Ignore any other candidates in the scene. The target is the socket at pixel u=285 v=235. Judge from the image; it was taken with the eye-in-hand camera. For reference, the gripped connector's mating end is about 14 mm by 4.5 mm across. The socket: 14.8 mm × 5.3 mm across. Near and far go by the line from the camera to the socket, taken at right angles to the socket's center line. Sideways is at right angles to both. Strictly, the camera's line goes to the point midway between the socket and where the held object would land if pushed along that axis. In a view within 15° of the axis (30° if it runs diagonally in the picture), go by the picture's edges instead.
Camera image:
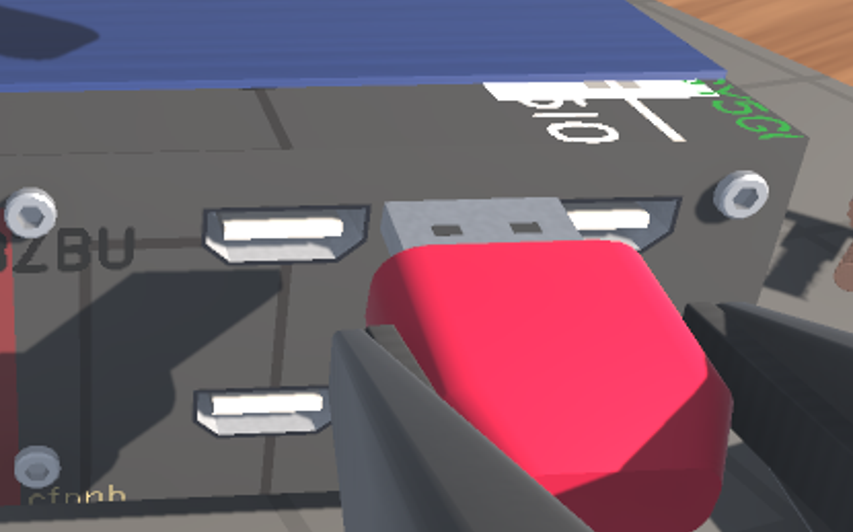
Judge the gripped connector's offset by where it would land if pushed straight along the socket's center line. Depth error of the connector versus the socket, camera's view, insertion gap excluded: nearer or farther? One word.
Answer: nearer
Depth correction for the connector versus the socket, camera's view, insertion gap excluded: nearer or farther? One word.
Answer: farther
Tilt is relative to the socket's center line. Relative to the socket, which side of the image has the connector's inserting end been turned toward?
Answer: Right
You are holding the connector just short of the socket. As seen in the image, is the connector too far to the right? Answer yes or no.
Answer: Yes
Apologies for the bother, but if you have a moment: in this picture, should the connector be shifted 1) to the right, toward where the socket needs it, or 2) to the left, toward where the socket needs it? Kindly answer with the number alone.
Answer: 2
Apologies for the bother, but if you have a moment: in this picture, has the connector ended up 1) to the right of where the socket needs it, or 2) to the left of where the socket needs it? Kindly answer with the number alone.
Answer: 1
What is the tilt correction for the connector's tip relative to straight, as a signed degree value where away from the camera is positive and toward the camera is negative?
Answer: +6°
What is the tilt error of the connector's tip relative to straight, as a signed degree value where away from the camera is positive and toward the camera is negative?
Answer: -6°
